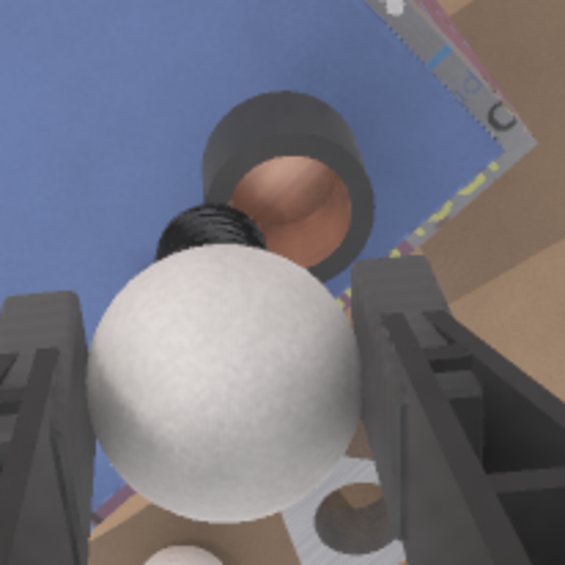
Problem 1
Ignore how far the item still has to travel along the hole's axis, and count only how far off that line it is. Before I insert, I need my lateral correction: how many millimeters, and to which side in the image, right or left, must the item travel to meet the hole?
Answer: 8.6 mm, right
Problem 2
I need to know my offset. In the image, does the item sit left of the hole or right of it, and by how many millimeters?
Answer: Left of it, 8.6 mm
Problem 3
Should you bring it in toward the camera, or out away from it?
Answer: In toward the camera
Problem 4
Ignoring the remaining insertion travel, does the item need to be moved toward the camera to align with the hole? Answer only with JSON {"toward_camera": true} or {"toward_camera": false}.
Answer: {"toward_camera": true}
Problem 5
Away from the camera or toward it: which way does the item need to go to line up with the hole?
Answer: toward
